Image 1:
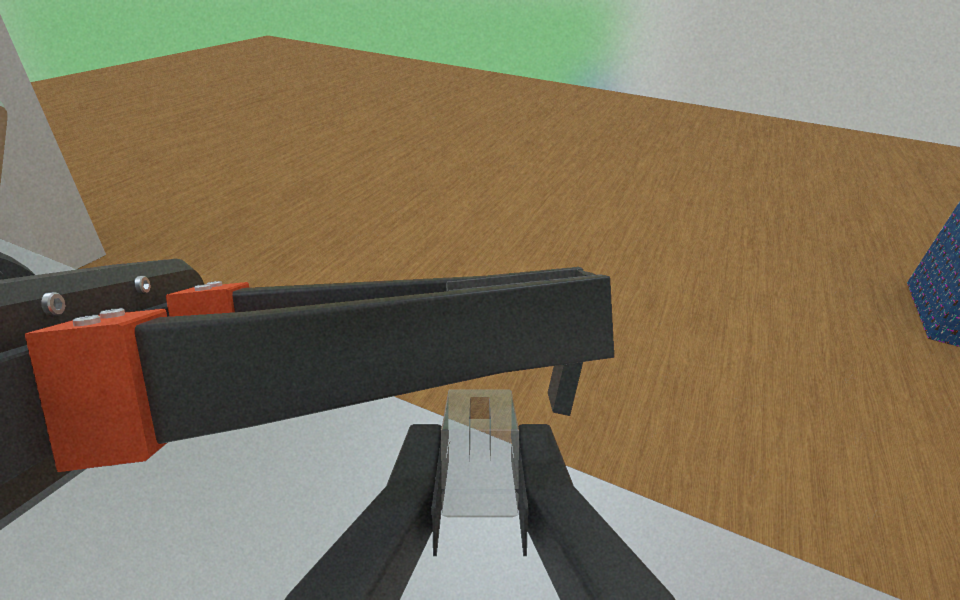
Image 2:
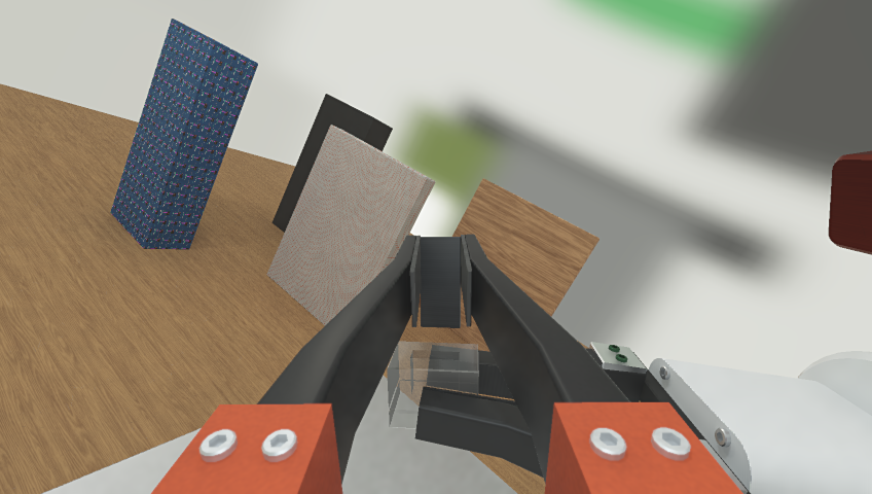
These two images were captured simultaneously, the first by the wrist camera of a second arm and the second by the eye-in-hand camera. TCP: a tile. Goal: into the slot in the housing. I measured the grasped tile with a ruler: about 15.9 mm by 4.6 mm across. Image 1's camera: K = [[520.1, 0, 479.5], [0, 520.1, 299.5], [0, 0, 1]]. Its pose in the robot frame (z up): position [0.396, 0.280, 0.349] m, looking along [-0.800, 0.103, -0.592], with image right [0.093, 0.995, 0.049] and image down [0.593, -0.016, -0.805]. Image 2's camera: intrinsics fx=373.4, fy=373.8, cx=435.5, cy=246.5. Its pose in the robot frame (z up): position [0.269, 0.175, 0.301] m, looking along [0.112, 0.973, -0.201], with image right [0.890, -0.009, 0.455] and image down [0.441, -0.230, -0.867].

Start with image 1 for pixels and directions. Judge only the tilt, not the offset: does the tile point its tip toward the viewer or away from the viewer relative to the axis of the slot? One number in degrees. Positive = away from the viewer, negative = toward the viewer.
-1
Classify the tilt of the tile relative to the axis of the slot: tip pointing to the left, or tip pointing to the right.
Left
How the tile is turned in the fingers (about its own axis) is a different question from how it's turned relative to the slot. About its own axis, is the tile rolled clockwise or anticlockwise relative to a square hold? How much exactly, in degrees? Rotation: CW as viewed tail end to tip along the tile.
Clockwise, 8°
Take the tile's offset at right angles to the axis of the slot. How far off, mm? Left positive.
-21.1 mm
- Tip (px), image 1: [558, 404]
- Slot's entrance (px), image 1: [479, 407]
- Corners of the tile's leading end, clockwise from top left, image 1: [547, 393], [563, 396], [570, 416], [552, 412]
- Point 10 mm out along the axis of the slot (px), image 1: [479, 371]
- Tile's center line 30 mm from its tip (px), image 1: [583, 297]
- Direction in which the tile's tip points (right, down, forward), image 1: [-0.20, 0.97, 0.14]
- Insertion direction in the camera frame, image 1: [0.00, 0.99, 0.15]
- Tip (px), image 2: [440, 326]
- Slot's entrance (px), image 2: [435, 355]
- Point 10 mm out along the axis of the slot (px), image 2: [434, 328]
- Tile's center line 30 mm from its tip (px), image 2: [440, 252]
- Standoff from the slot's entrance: 0.9 mm
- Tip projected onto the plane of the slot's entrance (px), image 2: [440, 328]
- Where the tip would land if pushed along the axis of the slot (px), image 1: [557, 407]
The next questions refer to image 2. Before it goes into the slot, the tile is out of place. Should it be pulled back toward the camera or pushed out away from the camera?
Pulled back
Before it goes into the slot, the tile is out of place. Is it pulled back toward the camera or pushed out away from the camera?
Pushed out
